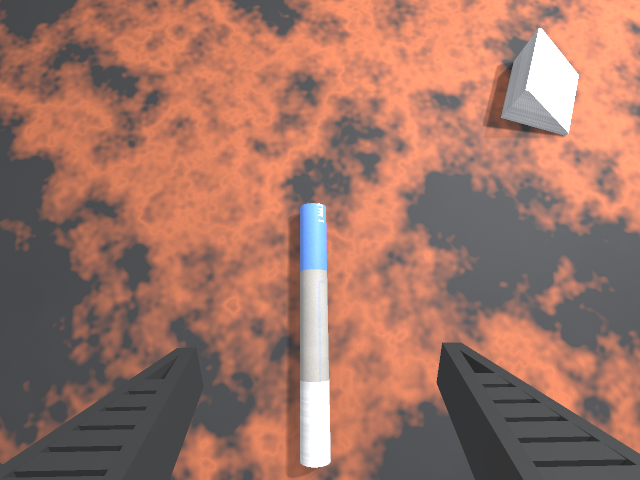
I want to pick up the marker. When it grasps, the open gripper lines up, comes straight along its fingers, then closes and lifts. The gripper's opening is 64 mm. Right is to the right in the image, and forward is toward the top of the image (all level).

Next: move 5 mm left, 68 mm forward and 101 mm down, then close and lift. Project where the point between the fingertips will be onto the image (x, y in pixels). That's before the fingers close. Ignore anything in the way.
[311, 224]

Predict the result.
It's held firmly, and lifts cleanly.

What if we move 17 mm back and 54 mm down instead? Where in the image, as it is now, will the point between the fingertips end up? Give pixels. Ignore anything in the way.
[320, 391]

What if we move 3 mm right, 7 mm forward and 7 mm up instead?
[331, 341]

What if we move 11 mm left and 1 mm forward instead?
[278, 360]

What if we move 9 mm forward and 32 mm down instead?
[319, 328]

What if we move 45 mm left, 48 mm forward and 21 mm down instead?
[193, 216]

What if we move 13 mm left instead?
[271, 365]

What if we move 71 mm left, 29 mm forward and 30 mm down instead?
[130, 271]
